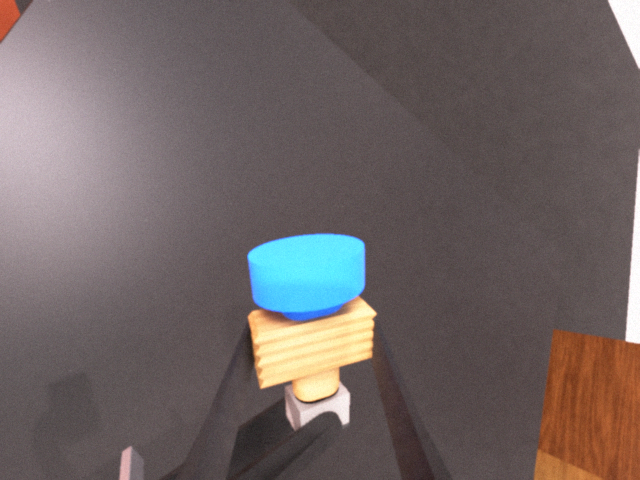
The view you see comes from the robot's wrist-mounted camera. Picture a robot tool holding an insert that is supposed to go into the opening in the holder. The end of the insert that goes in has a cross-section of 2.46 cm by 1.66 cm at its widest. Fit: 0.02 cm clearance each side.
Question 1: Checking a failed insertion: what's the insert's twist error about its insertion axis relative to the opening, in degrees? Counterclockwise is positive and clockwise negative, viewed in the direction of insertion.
-8°

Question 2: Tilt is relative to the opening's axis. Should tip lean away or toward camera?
toward

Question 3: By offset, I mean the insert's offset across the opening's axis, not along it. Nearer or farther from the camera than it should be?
nearer

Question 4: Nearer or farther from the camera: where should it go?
farther

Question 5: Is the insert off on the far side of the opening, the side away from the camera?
No

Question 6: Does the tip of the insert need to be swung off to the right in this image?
No.

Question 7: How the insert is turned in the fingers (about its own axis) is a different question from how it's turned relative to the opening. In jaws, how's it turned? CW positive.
-18°

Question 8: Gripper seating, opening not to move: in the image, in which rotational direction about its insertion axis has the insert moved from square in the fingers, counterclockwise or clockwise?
Counterclockwise
